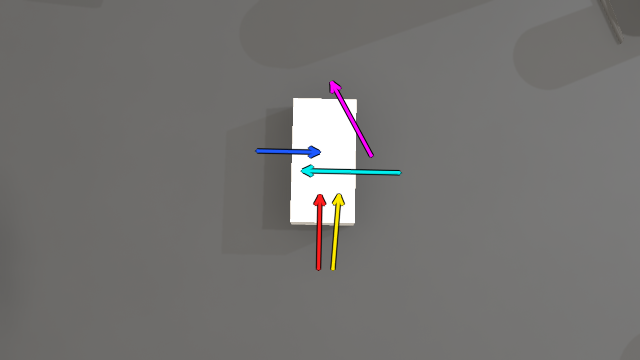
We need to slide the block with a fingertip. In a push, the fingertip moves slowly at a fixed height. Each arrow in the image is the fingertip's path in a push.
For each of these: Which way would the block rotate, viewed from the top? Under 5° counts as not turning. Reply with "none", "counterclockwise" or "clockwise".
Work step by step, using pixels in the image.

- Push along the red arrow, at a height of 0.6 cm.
Center of mass: (323, 162)
Path: (318, 268) to (319, 196)
Looking along the push, its line passes 0.2 cm left of the center of mass.
That leaves almost no lever to turn it.
Answer: none
